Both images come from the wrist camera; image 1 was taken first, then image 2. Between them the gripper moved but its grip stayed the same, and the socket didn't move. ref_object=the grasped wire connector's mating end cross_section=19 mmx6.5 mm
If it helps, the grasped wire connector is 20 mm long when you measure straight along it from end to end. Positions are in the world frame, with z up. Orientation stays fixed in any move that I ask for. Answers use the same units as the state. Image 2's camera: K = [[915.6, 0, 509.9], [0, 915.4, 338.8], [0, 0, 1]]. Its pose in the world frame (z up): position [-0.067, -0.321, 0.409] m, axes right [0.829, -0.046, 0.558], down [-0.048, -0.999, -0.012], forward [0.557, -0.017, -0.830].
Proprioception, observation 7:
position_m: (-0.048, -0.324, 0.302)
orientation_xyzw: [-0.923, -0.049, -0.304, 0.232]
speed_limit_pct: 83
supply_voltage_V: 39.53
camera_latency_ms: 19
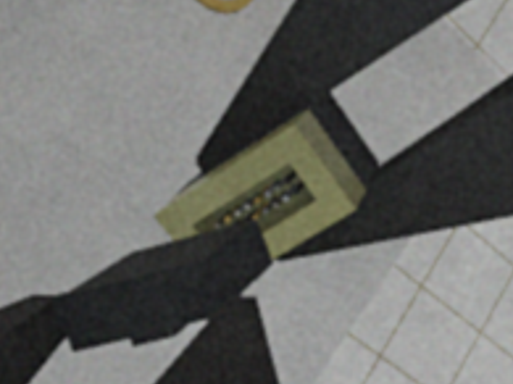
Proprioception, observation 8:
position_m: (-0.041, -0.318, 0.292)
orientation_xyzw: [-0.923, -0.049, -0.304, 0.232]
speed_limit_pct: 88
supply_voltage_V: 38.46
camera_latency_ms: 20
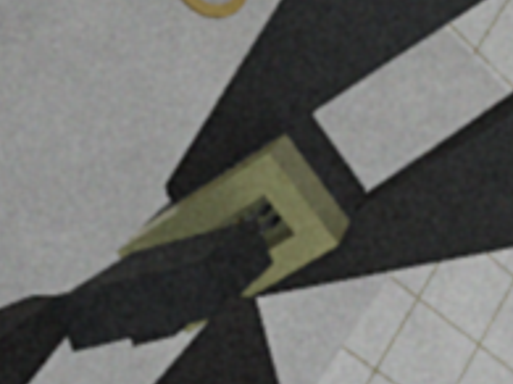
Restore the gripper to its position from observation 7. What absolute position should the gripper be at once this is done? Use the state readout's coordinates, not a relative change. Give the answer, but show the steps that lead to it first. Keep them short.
Now at (-0.041, -0.318, 0.292)
Move by (-0.007, -0.006, 0.010)
x: -0.041 - 0.007 = -0.048
y: -0.318 - 0.006 = -0.324
z: 0.292 + 0.010 = 0.302
So: (-0.048, -0.324, 0.302)

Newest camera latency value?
20 ms
